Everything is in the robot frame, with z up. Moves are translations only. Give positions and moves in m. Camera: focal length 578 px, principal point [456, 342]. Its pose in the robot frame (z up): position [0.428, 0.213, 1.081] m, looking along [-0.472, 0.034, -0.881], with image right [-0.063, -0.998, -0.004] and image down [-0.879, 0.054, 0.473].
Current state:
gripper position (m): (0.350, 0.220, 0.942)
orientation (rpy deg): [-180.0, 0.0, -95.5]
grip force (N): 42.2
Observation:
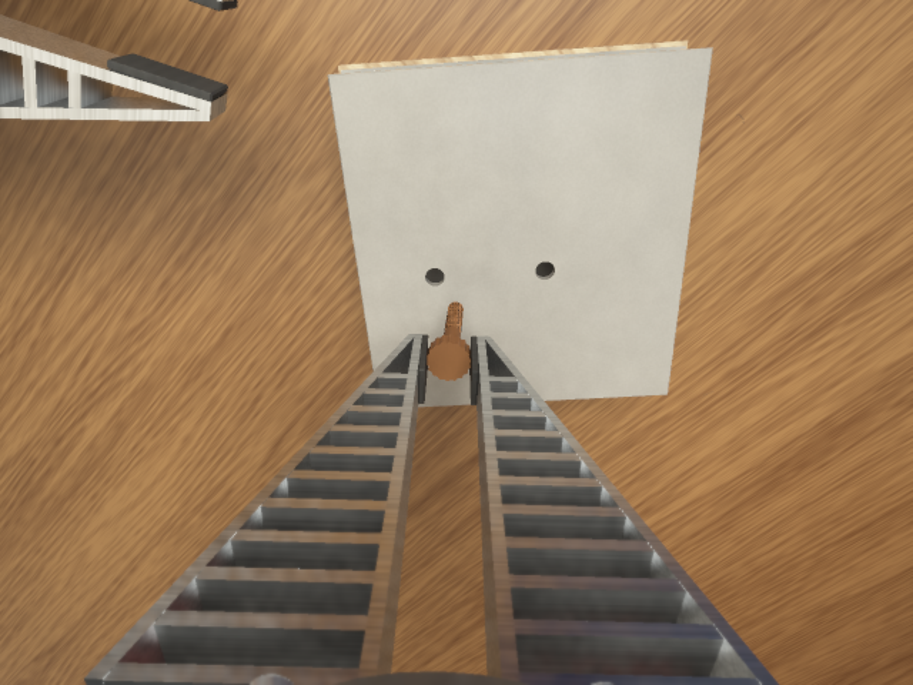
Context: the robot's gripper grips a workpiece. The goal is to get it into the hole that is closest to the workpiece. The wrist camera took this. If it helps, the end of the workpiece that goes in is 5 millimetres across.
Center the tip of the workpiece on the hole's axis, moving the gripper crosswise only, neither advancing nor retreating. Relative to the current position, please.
(0.010, 0.006, 0.000)
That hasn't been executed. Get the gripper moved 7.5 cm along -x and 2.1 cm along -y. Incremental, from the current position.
(-0.075, -0.021, 0.000)
